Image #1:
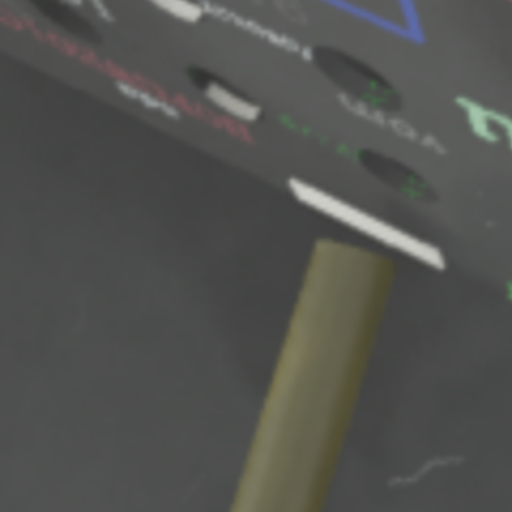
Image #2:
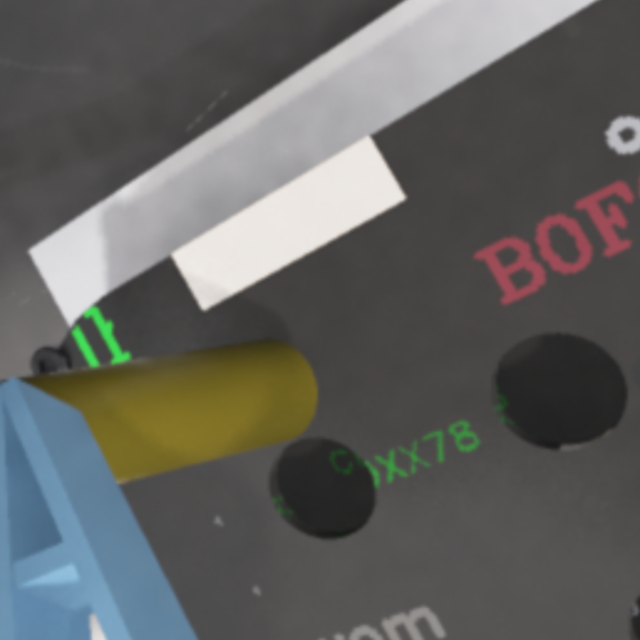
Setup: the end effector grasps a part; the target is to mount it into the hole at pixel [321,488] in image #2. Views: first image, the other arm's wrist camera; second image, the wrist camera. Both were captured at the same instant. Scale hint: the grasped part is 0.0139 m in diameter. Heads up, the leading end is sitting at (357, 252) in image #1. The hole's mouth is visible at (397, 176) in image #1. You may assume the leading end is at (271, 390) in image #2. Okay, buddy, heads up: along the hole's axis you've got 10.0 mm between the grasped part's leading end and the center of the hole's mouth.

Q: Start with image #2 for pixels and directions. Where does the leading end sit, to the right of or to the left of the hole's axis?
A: Left

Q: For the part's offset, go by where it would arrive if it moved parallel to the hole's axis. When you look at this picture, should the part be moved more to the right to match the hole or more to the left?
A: right

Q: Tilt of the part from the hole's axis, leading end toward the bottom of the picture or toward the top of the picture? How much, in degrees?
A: Down, 4 deg

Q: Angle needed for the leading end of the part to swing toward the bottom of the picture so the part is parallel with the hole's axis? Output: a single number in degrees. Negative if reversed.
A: -4

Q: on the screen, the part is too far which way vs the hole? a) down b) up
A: b

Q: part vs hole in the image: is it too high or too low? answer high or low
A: high
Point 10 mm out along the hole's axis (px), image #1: (365, 228)
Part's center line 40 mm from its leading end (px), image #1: (284, 488)
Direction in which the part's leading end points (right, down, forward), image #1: [0.27, -0.94, 0.21]
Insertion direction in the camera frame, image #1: [0.47, -0.81, 0.37]
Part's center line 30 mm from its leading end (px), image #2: (120, 421)
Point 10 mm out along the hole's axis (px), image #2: (298, 511)
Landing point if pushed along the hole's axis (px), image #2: (295, 373)
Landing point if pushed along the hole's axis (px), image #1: (388, 203)
